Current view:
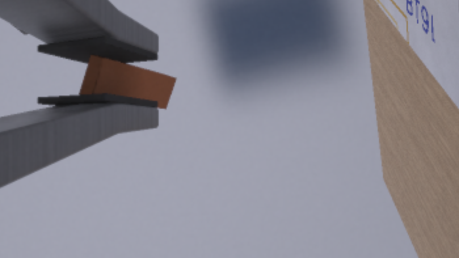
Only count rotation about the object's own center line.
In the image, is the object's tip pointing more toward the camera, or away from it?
away
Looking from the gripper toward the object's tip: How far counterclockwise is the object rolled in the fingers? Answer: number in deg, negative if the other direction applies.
-21
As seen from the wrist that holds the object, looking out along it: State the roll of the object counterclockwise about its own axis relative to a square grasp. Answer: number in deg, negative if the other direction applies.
-21
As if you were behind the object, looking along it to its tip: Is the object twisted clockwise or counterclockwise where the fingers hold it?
clockwise
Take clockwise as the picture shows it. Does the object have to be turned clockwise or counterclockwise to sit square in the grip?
counterclockwise
